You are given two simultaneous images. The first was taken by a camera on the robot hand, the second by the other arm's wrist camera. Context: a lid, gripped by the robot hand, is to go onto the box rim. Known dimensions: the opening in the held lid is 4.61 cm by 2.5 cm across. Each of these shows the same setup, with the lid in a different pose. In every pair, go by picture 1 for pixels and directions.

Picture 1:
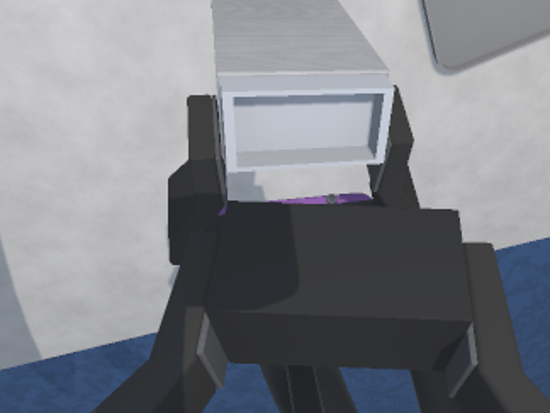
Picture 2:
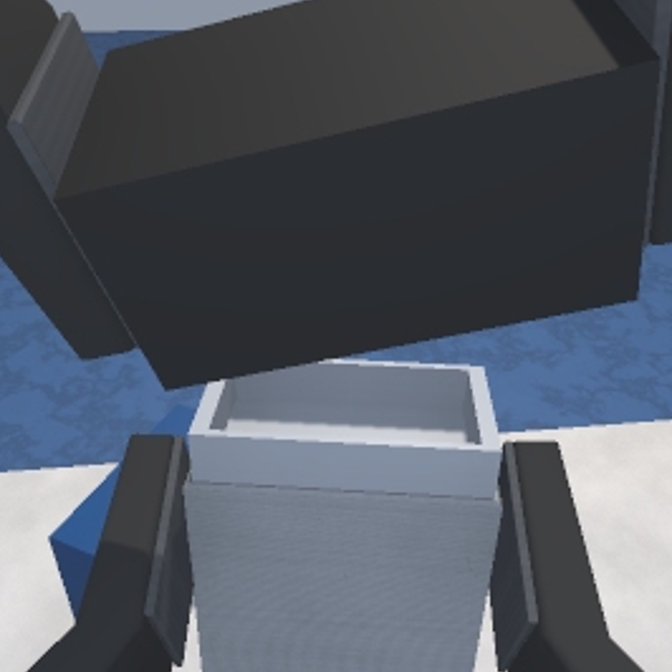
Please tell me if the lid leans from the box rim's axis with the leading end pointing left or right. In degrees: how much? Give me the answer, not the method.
Right, 18°

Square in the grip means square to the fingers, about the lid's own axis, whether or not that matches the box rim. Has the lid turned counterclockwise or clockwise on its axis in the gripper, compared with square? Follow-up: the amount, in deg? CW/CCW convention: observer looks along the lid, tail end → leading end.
0°

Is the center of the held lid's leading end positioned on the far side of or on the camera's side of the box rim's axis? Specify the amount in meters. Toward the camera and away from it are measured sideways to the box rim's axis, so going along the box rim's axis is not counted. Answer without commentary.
Far side, 0.015 m

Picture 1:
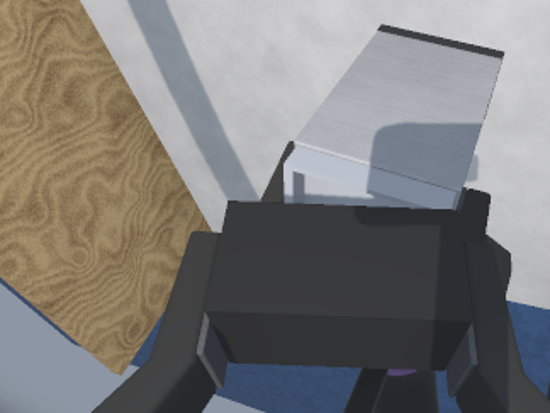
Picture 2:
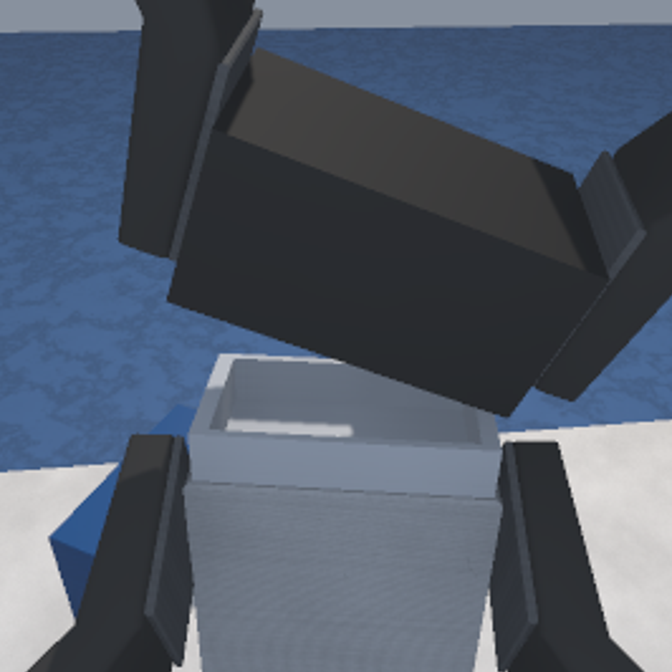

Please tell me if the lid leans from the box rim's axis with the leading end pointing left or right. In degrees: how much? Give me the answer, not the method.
Left, 21°

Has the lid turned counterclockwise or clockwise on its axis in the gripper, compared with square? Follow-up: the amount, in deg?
0°

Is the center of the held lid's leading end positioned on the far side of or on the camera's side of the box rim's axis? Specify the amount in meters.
Camera's side, 0.006 m

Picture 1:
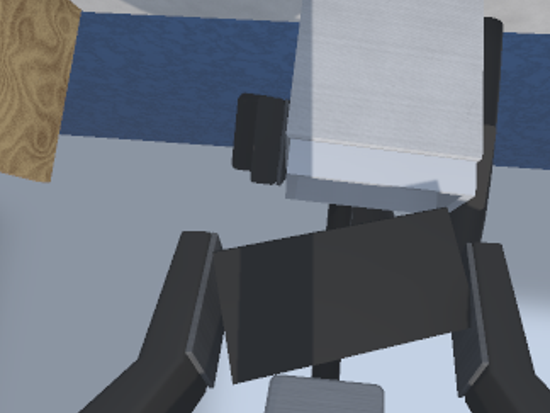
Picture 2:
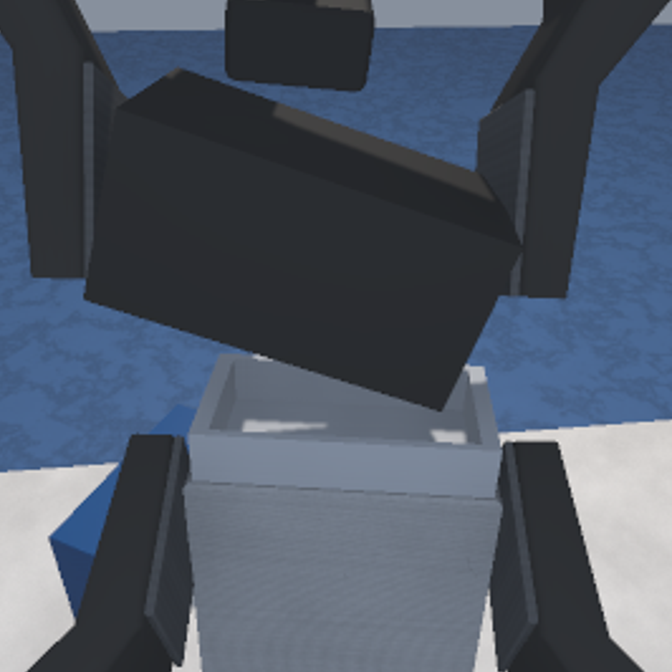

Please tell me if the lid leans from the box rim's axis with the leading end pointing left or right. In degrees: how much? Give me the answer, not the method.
Left, 17°

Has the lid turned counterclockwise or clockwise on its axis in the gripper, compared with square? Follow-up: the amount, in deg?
Clockwise, 6°

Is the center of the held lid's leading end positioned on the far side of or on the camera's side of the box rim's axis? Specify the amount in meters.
Camera's side, 0.005 m
